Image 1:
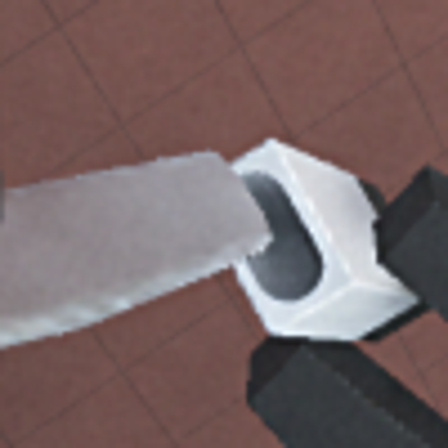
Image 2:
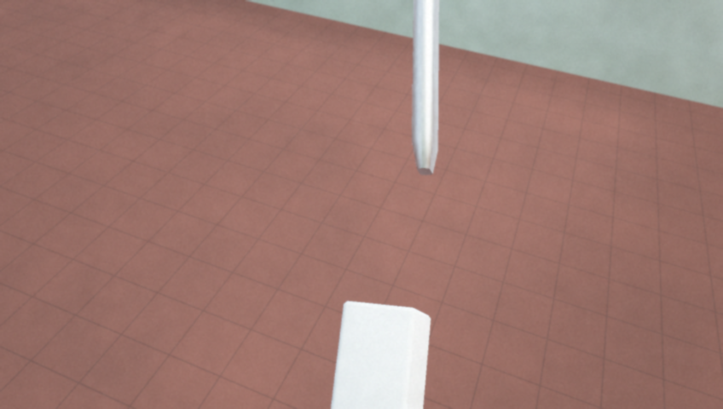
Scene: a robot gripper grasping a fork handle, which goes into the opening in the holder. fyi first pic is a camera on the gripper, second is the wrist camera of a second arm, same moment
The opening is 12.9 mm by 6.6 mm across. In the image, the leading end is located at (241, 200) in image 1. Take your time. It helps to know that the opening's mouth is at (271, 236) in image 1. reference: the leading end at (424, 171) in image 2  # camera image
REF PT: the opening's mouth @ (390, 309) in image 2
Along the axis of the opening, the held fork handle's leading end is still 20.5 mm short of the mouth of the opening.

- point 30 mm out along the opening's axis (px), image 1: (180, 212)
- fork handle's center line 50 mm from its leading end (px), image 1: (49, 257)
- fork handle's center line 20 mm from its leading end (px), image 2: (426, 43)
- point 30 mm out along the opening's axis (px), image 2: (411, 112)
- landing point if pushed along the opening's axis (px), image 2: (411, 311)
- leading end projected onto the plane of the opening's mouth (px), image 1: (297, 217)
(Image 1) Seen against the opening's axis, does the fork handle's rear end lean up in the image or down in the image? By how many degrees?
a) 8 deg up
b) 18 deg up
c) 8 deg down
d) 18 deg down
c
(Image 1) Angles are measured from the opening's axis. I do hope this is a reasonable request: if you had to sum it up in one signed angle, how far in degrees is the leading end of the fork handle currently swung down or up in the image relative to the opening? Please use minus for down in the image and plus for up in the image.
+8°
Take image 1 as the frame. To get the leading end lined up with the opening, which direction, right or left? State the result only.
left
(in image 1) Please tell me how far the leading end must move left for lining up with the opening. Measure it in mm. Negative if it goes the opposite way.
+2.4
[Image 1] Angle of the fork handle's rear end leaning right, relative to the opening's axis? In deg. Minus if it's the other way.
+1
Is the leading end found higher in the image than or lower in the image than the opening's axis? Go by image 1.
higher
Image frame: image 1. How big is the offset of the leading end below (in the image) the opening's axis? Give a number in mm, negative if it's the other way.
-1.7
